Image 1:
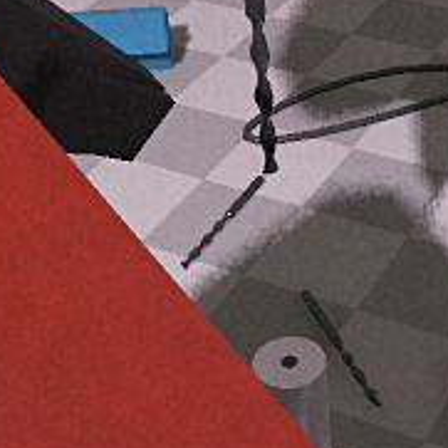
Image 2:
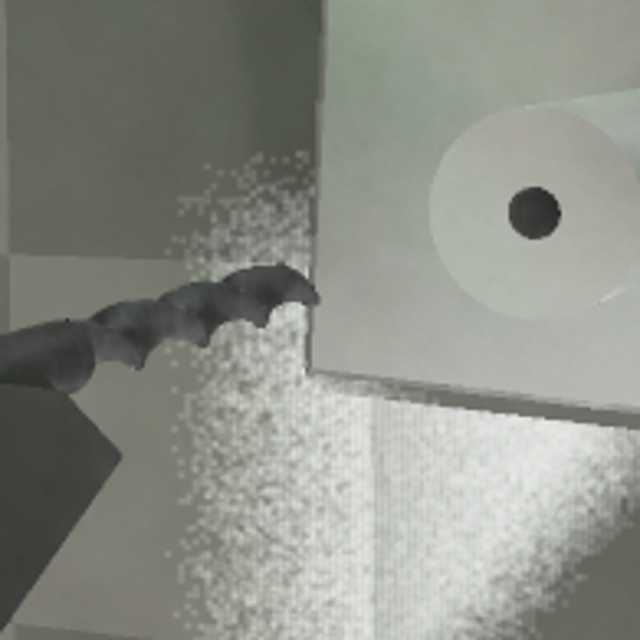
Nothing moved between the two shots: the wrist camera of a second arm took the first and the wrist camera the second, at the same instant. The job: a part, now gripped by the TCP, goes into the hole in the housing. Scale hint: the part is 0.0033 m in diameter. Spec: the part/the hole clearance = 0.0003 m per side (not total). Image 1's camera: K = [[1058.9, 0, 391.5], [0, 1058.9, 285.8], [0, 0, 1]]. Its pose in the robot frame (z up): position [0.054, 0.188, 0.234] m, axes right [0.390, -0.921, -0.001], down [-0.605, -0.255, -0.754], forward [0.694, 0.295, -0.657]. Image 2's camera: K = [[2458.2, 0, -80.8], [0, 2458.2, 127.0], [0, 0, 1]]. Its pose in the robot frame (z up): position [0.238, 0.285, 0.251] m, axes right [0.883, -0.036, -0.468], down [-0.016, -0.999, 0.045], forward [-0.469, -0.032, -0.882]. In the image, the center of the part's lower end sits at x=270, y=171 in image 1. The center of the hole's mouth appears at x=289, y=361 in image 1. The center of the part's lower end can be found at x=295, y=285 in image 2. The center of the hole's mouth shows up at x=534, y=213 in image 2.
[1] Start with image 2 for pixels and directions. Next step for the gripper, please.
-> Shift the part 0.8 mm right. Then push it straight in.
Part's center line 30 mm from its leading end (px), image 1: x=256, y=20
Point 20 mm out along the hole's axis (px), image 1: x=282, y=291
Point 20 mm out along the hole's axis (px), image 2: x=458, y=236
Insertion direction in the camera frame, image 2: [0.47, -0.05, 0.88]
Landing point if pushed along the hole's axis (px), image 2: x=523, y=215
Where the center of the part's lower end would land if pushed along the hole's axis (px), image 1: x=288, y=364

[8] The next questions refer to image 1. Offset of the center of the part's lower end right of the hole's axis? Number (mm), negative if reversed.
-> -0.2
